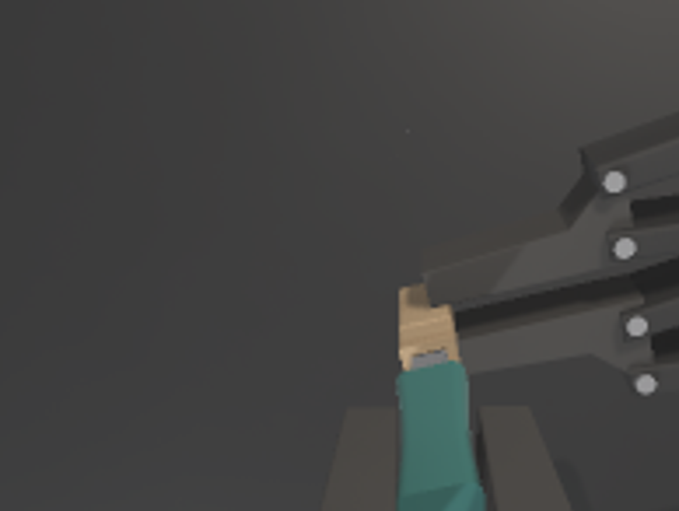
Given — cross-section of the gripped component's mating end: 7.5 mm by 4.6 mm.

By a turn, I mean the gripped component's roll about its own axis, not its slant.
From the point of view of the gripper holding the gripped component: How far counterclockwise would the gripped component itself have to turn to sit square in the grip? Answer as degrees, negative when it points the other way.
-14

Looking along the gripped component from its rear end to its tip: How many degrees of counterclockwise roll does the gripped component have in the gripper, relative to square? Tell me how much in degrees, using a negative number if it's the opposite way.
14

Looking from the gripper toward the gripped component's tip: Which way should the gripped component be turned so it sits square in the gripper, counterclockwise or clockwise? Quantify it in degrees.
clockwise, 14°
